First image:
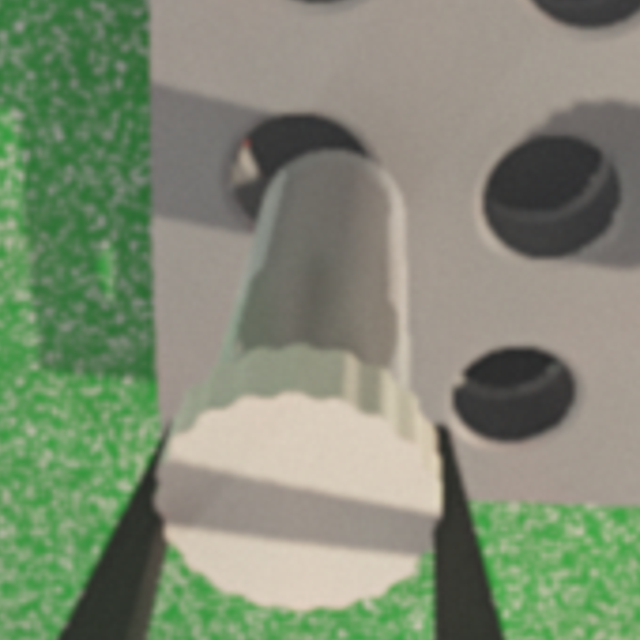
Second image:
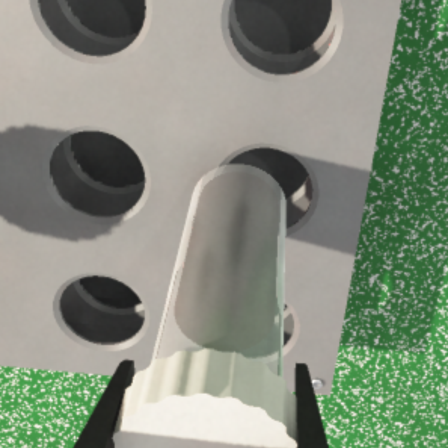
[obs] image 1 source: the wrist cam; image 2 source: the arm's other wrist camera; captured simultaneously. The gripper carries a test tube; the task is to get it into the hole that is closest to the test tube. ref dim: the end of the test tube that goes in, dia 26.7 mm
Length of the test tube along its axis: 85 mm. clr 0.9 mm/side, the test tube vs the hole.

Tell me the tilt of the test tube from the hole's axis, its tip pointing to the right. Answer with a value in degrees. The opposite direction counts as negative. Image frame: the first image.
1
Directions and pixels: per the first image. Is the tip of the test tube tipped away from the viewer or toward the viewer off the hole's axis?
away
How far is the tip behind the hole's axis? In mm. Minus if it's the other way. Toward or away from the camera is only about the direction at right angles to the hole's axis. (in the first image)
0.8
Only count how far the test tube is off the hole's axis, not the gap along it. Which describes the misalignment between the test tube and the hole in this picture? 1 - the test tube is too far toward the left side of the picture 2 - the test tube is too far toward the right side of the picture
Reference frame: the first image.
2
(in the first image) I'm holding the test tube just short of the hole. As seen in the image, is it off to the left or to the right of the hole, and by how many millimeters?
To the right, 7.2 mm
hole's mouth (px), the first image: (301, 181)
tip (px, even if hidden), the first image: (333, 215)
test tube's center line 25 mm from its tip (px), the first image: (325, 275)
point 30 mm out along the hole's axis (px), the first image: (287, 258)
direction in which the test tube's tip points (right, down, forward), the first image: [-0.01, -0.39, 0.92]
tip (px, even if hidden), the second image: (239, 203)
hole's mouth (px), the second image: (265, 193)
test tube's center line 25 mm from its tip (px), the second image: (232, 256)
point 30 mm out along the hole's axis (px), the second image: (260, 245)
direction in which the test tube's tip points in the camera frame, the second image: [0.02, -0.54, 0.84]
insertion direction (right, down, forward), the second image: [0.02, -0.48, 0.88]
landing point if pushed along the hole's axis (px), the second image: (241, 187)
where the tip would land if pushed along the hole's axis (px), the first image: (336, 189)
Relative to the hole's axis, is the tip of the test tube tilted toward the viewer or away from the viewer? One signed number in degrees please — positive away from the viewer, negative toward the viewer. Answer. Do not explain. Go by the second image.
-4
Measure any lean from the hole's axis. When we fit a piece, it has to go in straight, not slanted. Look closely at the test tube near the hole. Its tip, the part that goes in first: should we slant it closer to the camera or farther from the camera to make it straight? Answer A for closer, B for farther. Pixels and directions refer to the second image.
B
